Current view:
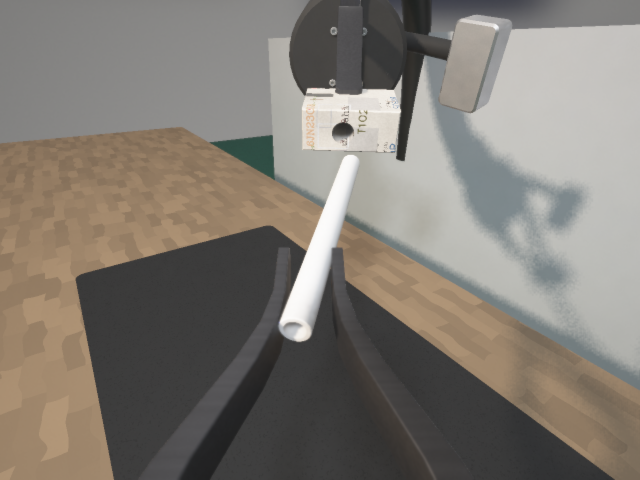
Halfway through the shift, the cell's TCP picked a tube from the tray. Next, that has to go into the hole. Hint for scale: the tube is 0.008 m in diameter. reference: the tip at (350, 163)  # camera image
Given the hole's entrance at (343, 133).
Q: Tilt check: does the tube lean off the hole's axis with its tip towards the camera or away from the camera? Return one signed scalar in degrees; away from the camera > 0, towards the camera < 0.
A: 4
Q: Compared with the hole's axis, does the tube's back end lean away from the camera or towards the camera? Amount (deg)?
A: 4° towards
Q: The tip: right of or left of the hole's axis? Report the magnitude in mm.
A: 3.5 mm right
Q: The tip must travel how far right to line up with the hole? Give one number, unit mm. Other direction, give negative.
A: -3.5
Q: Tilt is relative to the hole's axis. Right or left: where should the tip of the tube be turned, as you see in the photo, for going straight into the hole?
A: left
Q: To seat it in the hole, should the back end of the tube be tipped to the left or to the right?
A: right
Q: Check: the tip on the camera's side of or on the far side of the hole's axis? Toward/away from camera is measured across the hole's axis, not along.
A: Far side
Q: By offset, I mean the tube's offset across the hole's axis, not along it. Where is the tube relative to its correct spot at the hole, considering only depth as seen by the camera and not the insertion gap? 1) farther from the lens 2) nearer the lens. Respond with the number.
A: 1
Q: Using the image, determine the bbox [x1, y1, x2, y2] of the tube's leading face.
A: [342, 154, 359, 171]
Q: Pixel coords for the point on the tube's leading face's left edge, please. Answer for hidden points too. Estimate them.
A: (342, 163)
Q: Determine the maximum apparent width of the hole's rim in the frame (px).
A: 22
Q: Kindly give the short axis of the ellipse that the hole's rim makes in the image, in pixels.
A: 21
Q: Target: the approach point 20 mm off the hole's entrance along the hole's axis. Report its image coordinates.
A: (342, 152)
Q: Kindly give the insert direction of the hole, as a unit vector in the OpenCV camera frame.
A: [0.06, -0.62, 0.79]
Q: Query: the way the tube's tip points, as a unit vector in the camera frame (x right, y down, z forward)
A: [0.20, -0.56, 0.81]
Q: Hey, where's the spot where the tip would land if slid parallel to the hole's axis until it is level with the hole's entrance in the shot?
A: (350, 159)
